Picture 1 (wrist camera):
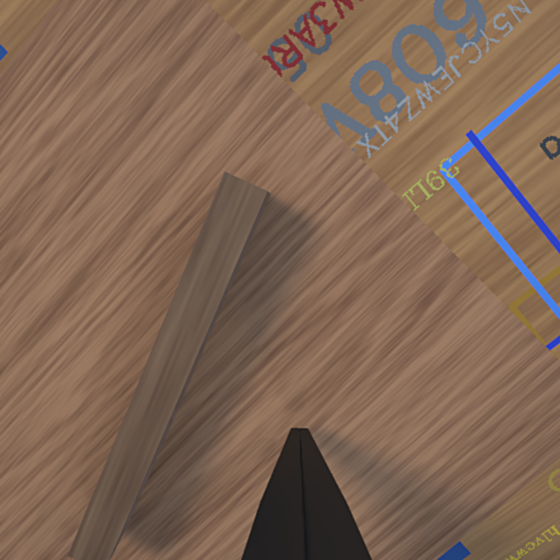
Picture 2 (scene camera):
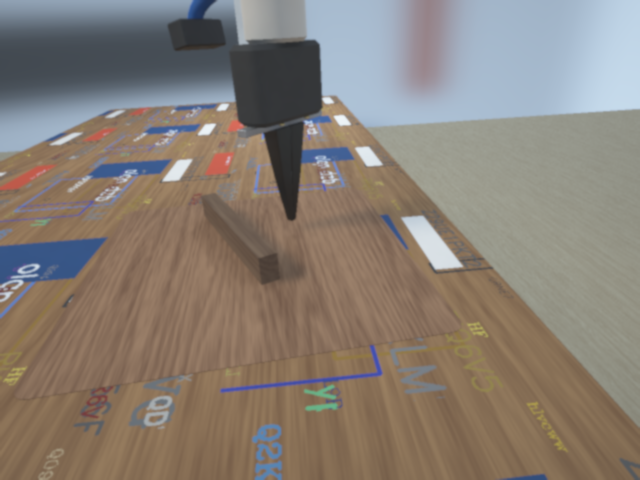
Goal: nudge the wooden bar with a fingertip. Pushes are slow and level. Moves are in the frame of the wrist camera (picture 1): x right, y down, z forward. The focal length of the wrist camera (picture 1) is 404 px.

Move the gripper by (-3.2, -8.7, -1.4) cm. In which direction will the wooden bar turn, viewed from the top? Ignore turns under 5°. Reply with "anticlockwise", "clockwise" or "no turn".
anticlockwise

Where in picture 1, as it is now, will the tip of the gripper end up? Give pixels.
(218, 219)

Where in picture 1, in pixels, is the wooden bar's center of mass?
(168, 376)
